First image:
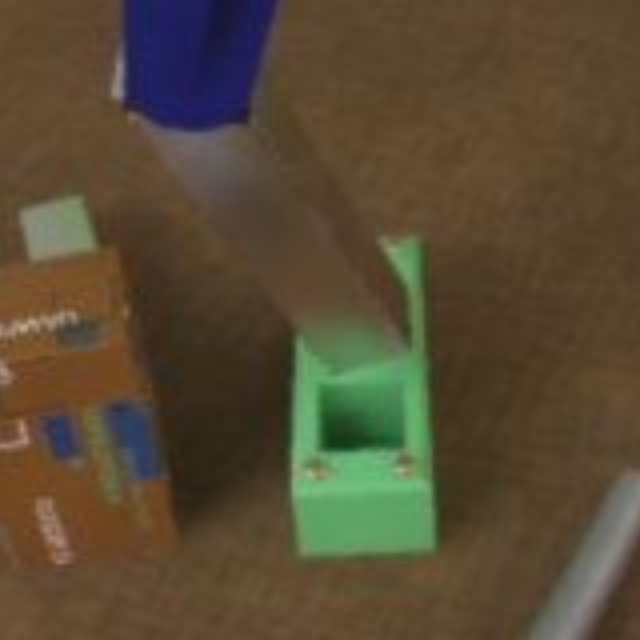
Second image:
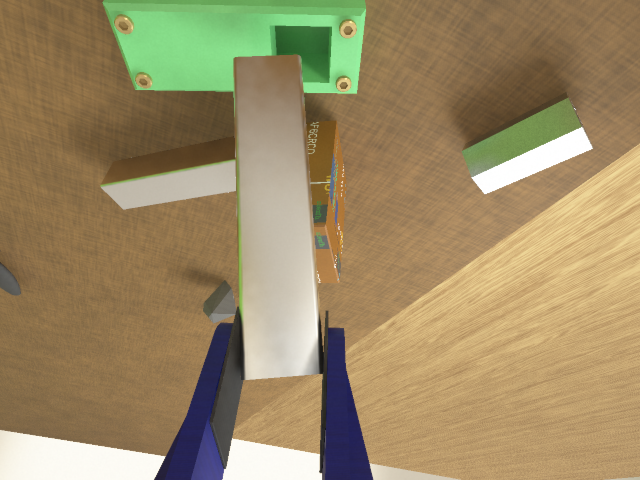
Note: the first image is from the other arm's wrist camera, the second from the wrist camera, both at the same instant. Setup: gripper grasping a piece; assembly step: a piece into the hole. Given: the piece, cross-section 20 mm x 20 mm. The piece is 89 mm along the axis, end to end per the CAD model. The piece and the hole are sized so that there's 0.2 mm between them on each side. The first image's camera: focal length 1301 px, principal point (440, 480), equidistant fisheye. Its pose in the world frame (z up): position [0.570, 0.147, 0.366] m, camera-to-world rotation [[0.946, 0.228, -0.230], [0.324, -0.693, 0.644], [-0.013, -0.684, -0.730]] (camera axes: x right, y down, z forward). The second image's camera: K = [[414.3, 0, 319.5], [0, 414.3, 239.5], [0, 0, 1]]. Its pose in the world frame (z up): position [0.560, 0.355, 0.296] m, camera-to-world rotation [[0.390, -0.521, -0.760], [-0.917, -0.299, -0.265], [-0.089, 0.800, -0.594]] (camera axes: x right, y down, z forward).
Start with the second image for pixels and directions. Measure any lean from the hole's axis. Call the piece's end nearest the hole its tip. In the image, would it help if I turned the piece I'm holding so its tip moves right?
Yes
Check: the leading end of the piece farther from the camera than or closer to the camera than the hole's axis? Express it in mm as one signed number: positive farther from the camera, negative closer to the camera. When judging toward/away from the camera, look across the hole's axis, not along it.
-1.9
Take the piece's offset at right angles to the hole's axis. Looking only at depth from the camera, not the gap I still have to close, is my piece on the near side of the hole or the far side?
It's on the near side.
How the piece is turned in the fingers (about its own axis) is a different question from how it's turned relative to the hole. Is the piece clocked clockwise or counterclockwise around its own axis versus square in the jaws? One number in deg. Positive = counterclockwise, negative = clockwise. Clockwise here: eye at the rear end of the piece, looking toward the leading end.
-2
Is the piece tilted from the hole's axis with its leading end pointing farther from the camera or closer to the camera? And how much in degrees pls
Closer, 21°
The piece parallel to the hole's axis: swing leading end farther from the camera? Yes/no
Yes
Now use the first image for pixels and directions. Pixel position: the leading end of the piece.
(369, 329)
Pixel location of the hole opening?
(360, 416)
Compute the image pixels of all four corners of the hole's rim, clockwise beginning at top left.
(316, 384), (404, 380), (406, 448), (315, 452)
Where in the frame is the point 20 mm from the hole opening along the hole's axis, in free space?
(355, 356)
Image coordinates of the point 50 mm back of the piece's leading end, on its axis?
(264, 183)
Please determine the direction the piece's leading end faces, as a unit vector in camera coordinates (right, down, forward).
[0.37, 0.49, 0.79]
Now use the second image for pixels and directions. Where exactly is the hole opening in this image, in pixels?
(301, 55)
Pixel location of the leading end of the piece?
(269, 77)
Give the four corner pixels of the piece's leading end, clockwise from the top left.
(231, 56), (301, 54), (301, 95), (241, 97)
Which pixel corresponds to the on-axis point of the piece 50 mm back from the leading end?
(277, 230)
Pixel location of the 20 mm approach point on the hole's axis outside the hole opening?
(300, 90)
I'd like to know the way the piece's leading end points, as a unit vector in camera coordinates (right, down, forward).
[-0.08, -0.96, 0.26]
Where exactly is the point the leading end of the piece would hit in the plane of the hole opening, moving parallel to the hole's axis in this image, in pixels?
(272, 47)
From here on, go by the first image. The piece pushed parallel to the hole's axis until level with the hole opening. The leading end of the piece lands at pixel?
(372, 384)
